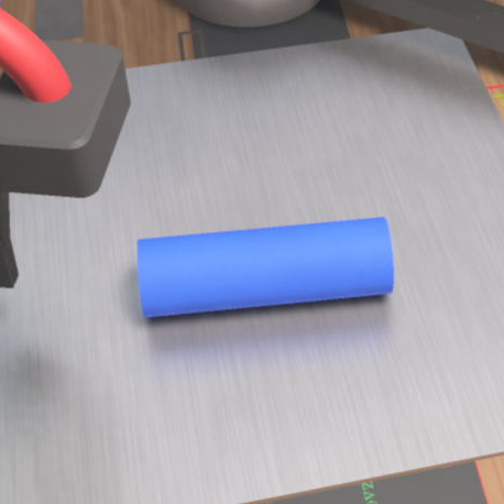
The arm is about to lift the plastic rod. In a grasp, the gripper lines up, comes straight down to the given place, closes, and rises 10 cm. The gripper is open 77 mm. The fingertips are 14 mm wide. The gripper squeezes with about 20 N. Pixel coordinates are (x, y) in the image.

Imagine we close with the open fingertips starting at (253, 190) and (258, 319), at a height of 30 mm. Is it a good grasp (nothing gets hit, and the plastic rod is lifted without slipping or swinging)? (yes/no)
no
